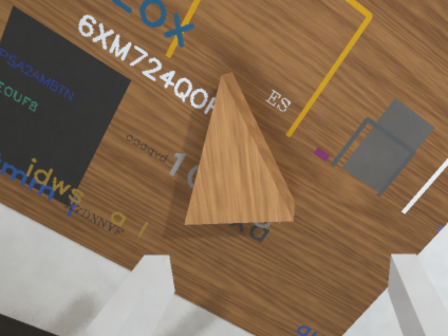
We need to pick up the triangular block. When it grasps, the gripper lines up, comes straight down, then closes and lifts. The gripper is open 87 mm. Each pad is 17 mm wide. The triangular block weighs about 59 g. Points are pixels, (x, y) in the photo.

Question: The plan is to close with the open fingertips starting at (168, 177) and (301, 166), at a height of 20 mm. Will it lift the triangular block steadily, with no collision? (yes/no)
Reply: yes
